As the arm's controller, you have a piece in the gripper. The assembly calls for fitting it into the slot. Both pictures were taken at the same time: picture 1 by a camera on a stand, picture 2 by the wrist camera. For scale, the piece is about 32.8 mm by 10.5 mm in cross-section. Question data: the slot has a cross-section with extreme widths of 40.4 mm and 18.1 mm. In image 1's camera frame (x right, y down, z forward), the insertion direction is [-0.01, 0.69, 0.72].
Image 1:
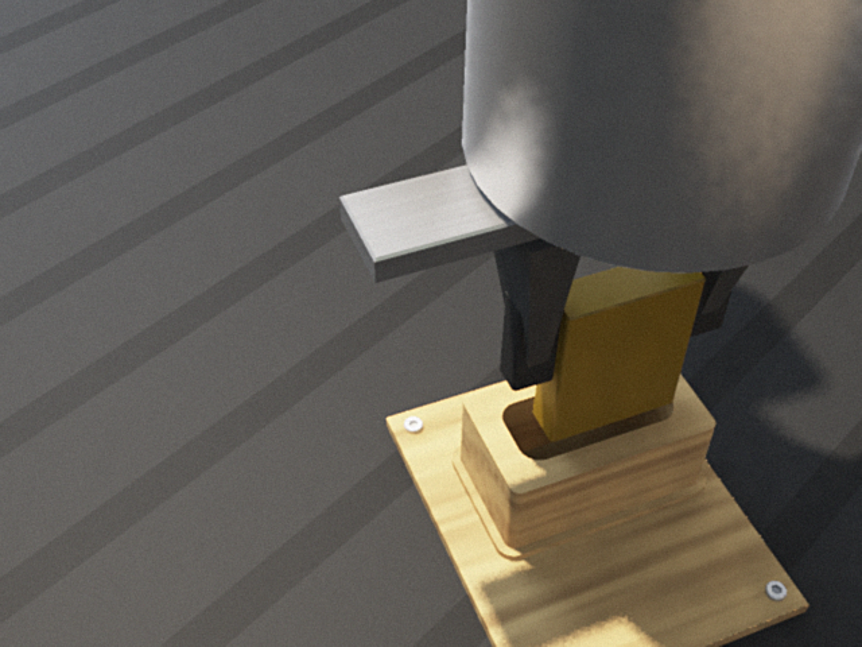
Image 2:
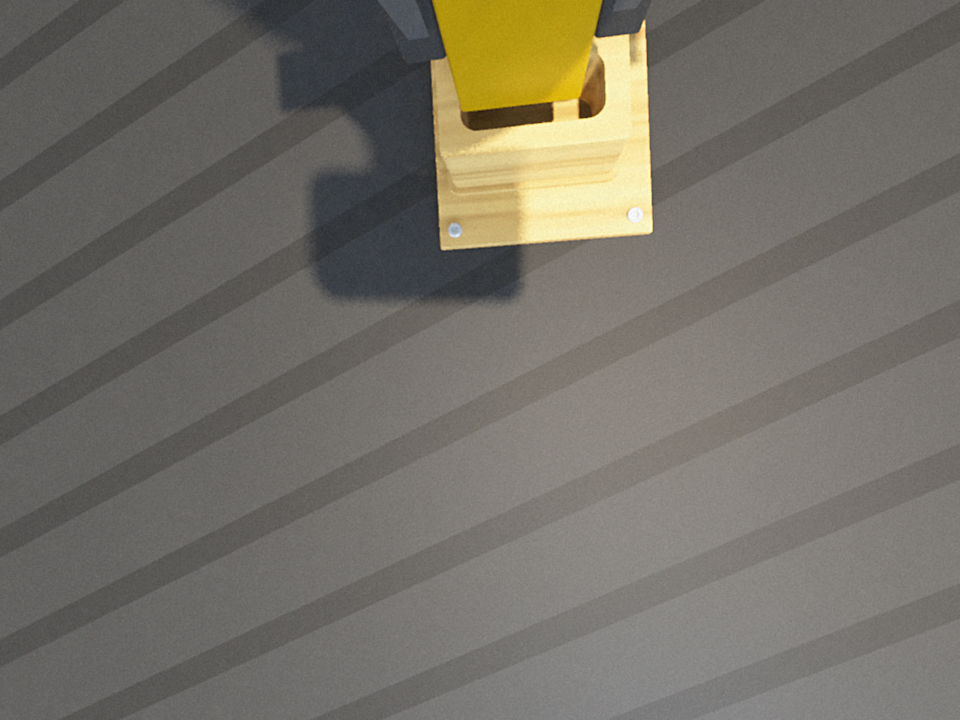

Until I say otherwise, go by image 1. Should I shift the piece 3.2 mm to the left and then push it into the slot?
Yes. It's already straight, so go ahead.
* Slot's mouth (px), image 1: (588, 411)
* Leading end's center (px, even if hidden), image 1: (603, 407)
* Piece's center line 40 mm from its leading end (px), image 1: (626, 286)
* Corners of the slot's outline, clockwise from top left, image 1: (495, 408), (643, 361), (681, 414), (527, 465)
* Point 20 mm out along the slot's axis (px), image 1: (598, 354)
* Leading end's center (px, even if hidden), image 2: (518, 86)
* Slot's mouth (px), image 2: (531, 91)
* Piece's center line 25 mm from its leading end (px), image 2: (517, 11)
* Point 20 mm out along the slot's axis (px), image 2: (532, 36)
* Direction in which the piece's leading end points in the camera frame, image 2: [0.11, -0.04, 0.99]
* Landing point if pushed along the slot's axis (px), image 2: (518, 89)
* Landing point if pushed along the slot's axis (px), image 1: (602, 410)
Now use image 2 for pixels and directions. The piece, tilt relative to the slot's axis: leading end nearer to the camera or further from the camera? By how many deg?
0°
